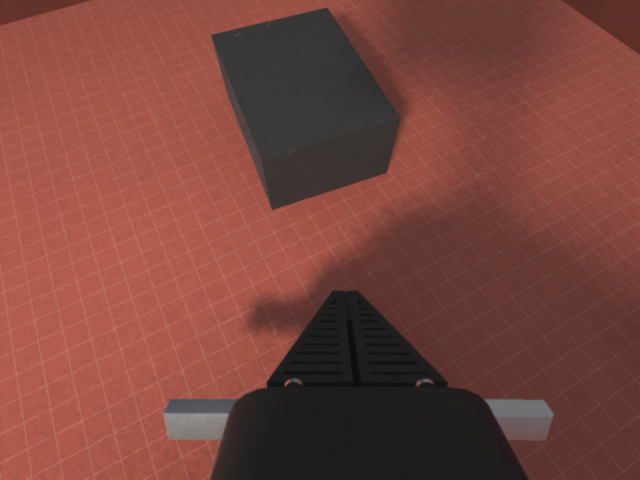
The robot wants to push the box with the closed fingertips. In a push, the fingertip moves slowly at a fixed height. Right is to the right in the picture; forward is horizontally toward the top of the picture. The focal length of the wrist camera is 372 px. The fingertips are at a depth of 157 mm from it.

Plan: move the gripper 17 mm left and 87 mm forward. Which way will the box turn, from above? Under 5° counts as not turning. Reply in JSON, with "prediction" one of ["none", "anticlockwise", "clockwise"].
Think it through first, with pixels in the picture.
The push goes from (344, 309) to (307, 149).
In the picture, it goes mostly up.
The center of mass is at (300, 105). Projected to the push's height, it's at (301, 120).
The push's line passes through the center of mass.
Pushing up, through the center of mass, slides it with almost no turn.
Answer: {"prediction": "none"}

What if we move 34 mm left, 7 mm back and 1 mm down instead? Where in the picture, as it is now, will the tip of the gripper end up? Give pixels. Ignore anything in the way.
(262, 326)

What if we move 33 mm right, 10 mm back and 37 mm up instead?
(455, 305)

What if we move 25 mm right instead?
(404, 310)
